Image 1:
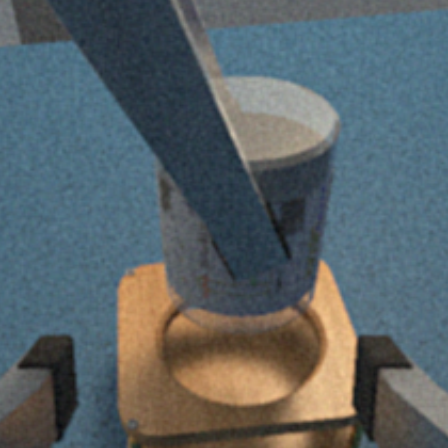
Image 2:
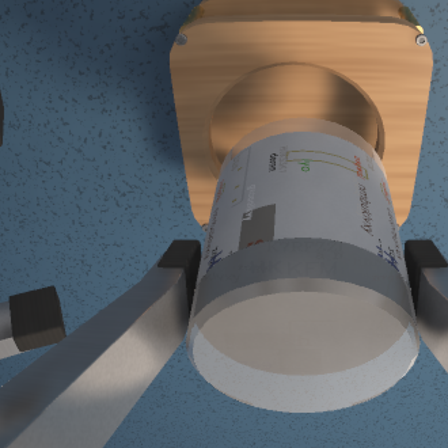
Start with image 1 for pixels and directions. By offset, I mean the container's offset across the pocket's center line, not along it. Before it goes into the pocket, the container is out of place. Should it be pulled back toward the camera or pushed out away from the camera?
Pulled back
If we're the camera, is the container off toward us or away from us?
away from us
